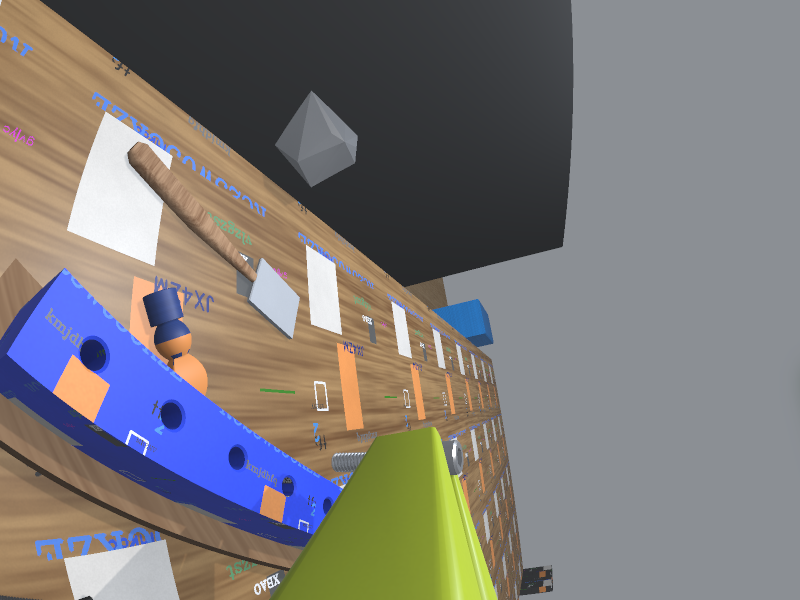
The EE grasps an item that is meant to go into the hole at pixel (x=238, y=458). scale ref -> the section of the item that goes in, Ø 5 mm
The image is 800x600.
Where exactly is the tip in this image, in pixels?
[336, 462]

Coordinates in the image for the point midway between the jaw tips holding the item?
[415, 447]

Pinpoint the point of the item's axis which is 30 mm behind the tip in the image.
[455, 457]

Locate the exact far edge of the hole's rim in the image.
[246, 458]

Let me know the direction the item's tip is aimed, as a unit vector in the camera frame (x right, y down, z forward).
[-0.92, 0.19, 0.33]

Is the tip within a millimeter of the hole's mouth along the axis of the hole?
No

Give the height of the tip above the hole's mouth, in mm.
19.7 mm

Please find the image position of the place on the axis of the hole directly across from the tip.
[302, 456]

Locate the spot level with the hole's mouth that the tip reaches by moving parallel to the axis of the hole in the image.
[274, 465]

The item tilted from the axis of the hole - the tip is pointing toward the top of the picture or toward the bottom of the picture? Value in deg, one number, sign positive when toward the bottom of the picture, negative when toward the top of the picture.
-3

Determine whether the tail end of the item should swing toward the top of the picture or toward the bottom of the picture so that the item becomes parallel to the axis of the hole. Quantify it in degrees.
Up, 3 degrees

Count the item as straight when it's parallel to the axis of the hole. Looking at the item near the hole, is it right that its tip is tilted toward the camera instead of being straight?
No

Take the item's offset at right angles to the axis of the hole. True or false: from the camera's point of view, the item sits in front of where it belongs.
False
